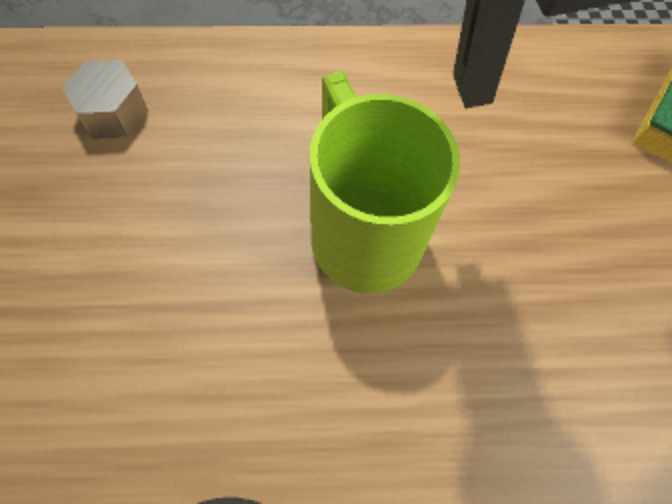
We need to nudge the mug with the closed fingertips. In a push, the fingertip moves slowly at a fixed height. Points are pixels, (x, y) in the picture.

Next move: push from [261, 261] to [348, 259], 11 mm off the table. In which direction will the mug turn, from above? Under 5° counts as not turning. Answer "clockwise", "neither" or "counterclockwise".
counterclockwise
